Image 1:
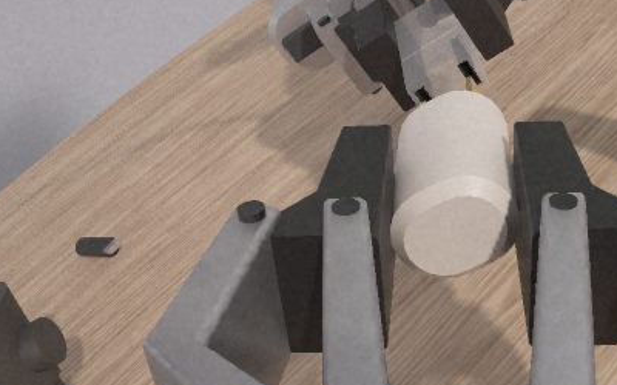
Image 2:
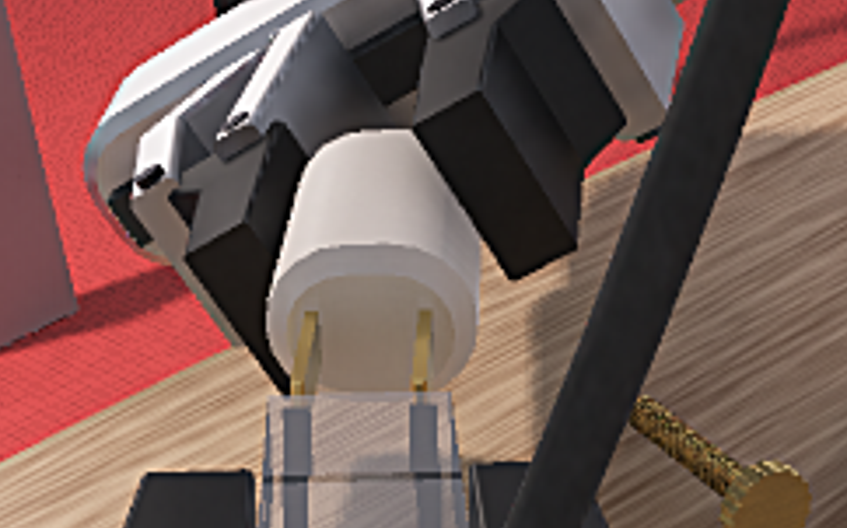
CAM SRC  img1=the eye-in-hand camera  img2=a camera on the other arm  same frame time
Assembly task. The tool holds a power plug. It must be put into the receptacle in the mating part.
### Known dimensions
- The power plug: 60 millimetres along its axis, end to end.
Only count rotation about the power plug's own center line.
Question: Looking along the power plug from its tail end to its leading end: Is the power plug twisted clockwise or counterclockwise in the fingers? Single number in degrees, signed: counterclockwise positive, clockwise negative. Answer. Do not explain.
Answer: 29.4

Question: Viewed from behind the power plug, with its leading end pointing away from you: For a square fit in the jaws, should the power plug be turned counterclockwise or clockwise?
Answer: Clockwise

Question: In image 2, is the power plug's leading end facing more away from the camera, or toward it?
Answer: Toward
